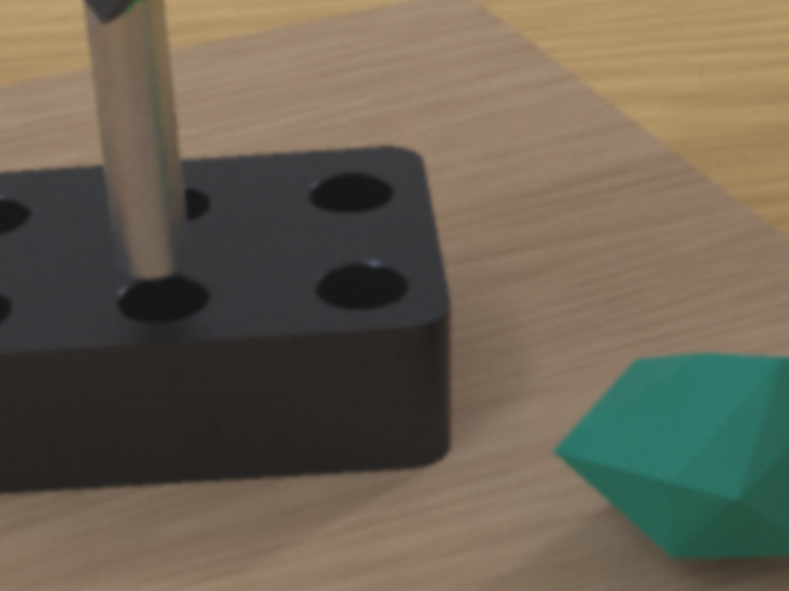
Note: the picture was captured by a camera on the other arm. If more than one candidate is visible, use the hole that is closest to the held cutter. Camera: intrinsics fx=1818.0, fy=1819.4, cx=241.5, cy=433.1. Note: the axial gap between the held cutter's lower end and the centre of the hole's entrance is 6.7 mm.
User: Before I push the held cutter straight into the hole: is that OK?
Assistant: Yes. It's lined up and straight, so slide it straight in.

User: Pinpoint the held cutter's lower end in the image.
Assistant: (154, 265)

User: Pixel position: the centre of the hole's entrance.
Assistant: (163, 298)

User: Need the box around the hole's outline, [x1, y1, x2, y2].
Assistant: [117, 274, 208, 322]

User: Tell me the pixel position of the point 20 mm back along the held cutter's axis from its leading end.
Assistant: (141, 156)

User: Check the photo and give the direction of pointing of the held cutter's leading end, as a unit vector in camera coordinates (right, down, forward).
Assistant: [0.07, 0.82, 0.57]

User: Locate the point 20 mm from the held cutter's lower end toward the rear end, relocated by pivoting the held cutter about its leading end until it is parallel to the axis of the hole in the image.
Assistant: (141, 156)

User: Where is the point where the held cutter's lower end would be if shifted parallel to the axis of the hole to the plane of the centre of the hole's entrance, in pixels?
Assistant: (158, 300)
